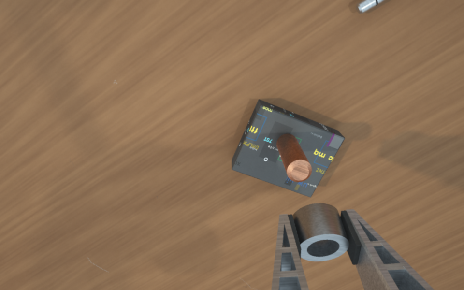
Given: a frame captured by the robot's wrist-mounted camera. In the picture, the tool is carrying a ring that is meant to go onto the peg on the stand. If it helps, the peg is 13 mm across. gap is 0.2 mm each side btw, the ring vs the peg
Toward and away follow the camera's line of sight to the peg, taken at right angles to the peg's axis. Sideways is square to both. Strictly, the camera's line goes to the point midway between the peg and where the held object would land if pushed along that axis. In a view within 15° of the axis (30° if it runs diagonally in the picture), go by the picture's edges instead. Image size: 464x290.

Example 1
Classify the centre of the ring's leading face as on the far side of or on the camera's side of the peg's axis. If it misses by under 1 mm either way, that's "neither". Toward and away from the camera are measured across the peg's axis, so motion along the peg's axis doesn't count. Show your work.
Leading end at (314, 217), peg at (300, 172)
Gap along the axis ≈ 24.4 mm
Pushed straight on, it lands at (302, 189)
Its miss has a component of 16.4 px away from the camera
Scale that way ≈ 1.67 px/mm
Offset = 16.4 / 1.67 = 9.8 mm
Final answer: Far side

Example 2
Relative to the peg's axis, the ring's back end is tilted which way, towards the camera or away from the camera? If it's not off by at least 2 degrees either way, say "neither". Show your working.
If it were straight, the ring would be seen about 38° from end-on
It's seen about 56° from end-on
Its back end leans 56 - 38 = 18° away from the camera, so its leading end points towards the camera
Final answer: Away
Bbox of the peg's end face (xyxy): [291, 165, 308, 180]
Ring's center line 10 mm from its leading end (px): (320, 236)
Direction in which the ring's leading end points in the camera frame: [-0.03, -0.66, 0.75]
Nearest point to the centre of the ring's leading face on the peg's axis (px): (311, 198)
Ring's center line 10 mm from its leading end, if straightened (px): (320, 231)
